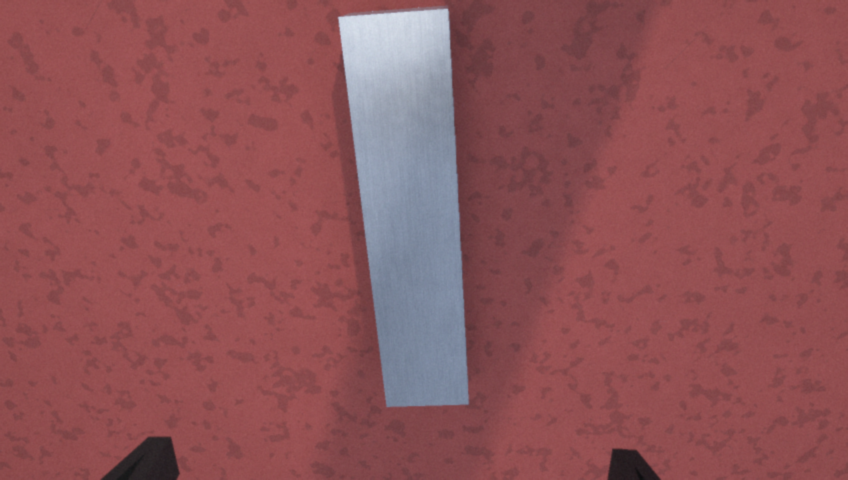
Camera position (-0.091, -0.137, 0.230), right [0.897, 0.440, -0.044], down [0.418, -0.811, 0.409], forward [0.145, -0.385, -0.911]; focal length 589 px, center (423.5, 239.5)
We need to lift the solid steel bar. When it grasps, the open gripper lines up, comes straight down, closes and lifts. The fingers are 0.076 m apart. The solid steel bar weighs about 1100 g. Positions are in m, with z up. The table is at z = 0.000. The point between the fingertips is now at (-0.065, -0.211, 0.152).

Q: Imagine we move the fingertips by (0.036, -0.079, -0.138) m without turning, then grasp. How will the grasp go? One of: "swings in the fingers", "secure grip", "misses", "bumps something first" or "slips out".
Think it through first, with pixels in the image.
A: Open fingertips: (333, 375) and (502, 379)
Their height above the table: 0.014 m
Way in: clear.
The fingers overlap it by 0.010 m from their tips.
Width at the pads: 0.036 m
Once gripped, the pads press on it head-on.
Weight: about 1100 g
Center of mass: (414, 225), 0.073 m horizontally from the middle of where it's gripped
That's more twist than the pads can resist.
Answer: swings in the fingers

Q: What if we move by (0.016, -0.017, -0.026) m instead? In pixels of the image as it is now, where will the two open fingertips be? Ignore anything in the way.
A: (267, 445) and (597, 454)

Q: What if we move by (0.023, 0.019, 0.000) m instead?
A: (336, 431) and (792, 443)

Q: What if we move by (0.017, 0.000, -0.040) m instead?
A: (313, 358) and (629, 365)

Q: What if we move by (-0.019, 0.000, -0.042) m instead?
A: (176, 294) and (496, 300)
